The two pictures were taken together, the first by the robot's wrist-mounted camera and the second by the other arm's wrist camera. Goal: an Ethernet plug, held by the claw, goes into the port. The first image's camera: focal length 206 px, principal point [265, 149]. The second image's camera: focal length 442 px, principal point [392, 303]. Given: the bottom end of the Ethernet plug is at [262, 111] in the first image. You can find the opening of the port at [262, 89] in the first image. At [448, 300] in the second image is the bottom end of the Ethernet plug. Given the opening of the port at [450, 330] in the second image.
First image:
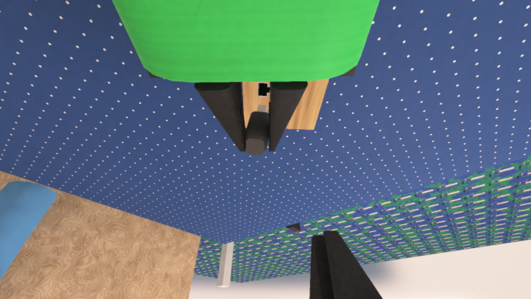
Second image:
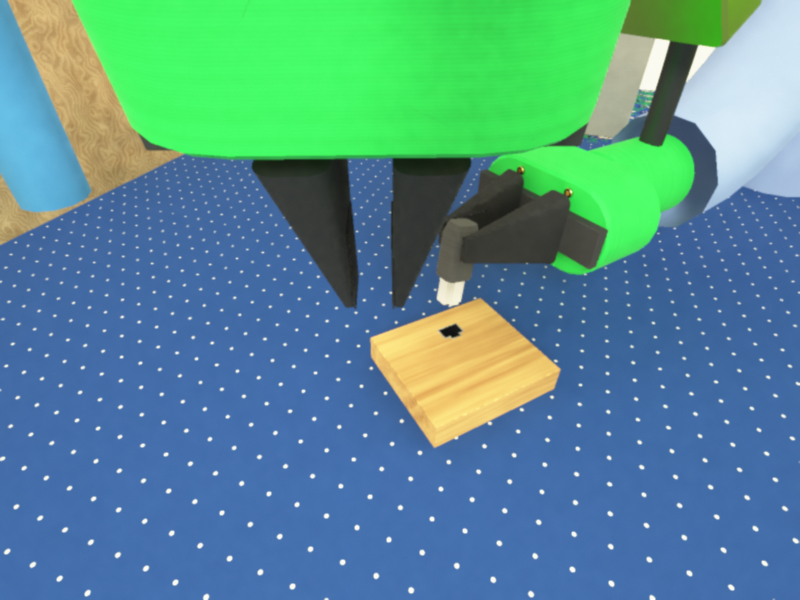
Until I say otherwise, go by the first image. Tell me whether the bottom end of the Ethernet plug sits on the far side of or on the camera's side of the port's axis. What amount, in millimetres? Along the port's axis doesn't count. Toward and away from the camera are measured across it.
3.9 mm to the far side
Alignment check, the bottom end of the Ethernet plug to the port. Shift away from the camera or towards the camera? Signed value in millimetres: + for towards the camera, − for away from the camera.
3.9
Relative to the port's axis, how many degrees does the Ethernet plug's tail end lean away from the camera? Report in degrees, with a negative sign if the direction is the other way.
-9.7
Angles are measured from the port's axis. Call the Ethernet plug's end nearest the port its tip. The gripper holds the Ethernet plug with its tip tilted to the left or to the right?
The tip is tilted to the right.
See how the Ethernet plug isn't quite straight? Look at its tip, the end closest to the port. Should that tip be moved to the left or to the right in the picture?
Left
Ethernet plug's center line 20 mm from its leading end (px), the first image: [259, 125]
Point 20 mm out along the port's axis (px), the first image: [262, 104]
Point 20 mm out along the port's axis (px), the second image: [453, 304]
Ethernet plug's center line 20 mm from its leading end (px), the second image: [454, 267]
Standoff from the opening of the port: 24.3 mm
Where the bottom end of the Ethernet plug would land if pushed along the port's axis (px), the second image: [445, 332]
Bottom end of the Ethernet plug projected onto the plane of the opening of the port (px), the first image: [262, 93]
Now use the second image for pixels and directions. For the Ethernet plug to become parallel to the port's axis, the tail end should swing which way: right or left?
Left
